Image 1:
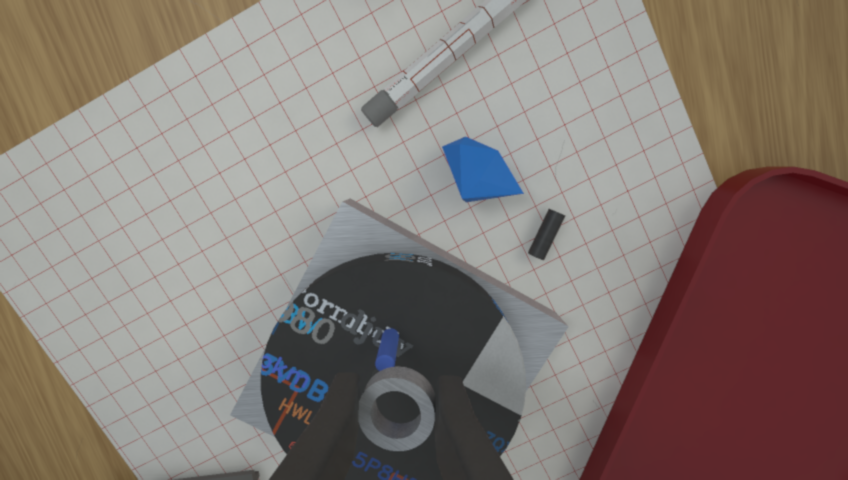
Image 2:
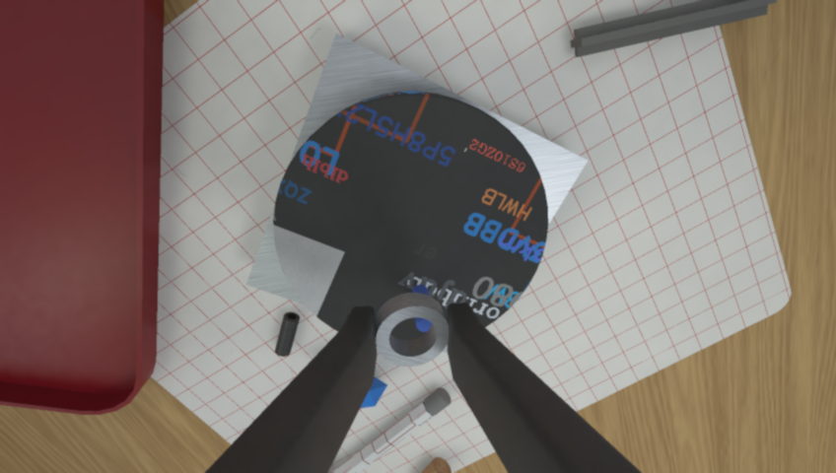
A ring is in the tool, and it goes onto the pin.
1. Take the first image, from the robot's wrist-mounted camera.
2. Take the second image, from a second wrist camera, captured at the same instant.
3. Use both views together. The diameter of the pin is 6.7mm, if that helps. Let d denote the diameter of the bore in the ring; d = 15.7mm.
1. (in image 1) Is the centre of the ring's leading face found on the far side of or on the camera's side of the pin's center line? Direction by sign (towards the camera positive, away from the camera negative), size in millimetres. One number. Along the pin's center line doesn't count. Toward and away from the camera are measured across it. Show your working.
Image 1: leading end at [399, 401], pin at [384, 364]
Image 2: leading end at [409, 322], pin at [425, 325]
Let g be the gap along the axis, d the offset away from image 1's camera, and s the offset to the right in image 1
s ≈ 6.7 mm
In image 1 it looks 10.2 mm out along the axis: 0.46 g + 0.89 d - 0.04 s = 10.2
In image 2 it looks -1.8 mm out along the axis: 0.58 g - 0.8 d - 0.17 s = -1.8
Solving: g = 8.8 mm, d = 7.2 mm
Answer: -7.2
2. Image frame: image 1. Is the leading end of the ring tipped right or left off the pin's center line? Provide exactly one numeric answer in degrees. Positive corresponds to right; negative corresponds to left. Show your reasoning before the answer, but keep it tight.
Leading end at [399, 401]
10 mm back along its center line: [394, 418]
If it were straight, that would be at [397, 419]
The difference has a component of 3.1 px left
At about 3.31 px/mm, that's 3.1 / 3.31 = 0.9 mm
Its back end leans asin(0.9 / 10) = 5° that way, so its leading end points right
Answer: +5
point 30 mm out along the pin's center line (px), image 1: [374, 416]
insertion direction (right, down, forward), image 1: [0.00, -0.17, 0.98]
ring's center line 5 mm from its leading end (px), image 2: [411, 331]
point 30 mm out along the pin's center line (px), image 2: [433, 383]
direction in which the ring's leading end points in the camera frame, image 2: [-0.16, -0.41, 0.90]
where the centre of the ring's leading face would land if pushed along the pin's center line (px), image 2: [408, 307]
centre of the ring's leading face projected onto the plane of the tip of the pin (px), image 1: [401, 386]
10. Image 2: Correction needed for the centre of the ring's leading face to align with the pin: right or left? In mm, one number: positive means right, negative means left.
+5.3
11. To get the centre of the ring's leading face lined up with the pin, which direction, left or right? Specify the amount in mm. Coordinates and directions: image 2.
5.3 mm right
